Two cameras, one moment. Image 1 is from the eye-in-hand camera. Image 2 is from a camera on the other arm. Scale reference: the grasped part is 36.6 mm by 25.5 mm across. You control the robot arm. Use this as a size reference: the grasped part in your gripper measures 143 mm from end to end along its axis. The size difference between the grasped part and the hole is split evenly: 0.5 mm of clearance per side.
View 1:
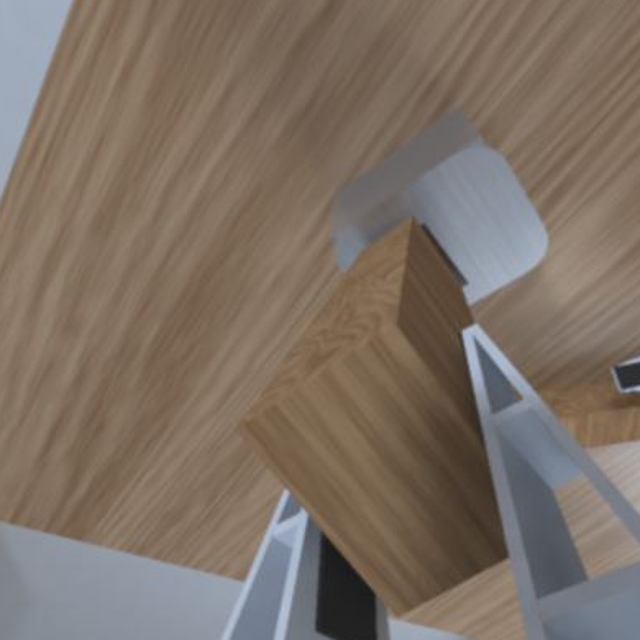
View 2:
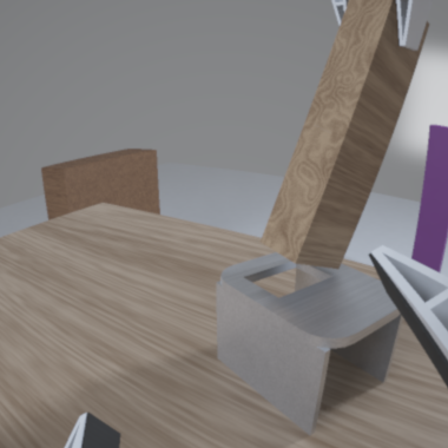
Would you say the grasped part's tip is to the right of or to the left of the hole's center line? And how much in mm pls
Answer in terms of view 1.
4.0 mm left
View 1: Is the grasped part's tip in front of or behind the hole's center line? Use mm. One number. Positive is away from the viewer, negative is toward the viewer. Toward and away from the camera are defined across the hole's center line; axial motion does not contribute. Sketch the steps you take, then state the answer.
View 1: tip at (412, 268), hole at (422, 270)
View 2: tip at (300, 255), hole at (288, 276)
Let g be the gap along the axis, d the offset away from view 1's camera, and s the offset to the right in view 1
s ≈ -4.0 mm
In view 1 it looks -1.5 mm out along the axis: 0.53 g + 0.85 d + 0.02 s = -1.5
In view 2 it looks 11.0 mm out along the axis: 0.9 g - 0.16 d - 0.4 s = 11.0
Solving: g = 9.1 mm, d = -7.4 mm
=> -7.4
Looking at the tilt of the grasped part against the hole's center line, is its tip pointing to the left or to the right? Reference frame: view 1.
right
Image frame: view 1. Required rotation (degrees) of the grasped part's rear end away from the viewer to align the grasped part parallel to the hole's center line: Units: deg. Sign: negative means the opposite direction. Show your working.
If it were straight, the grasped part would be seen about 32° from end-on
It's seen about 12° from end-on
Its rear end leans 32 - 12 = 20° toward the viewer, so its tip points away from the viewer
=> 20
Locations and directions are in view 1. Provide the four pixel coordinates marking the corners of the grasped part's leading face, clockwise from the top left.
(361, 250), (412, 214), (462, 287), (412, 319)
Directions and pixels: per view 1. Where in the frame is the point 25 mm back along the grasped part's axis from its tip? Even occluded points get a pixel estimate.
(411, 282)
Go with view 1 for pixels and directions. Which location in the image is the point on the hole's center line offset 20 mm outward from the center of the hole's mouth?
(427, 295)
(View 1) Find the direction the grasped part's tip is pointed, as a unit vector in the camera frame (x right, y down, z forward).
[0.02, -0.25, 0.97]
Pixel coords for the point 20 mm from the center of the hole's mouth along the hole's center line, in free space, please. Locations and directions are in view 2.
(291, 239)
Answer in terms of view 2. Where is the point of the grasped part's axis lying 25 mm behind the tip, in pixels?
(319, 210)
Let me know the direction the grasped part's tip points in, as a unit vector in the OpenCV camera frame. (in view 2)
[-0.33, 0.89, 0.32]
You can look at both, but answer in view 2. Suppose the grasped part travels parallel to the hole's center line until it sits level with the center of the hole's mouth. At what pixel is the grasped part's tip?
(299, 272)
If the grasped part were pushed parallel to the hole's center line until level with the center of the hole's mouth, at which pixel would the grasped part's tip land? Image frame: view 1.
(410, 257)
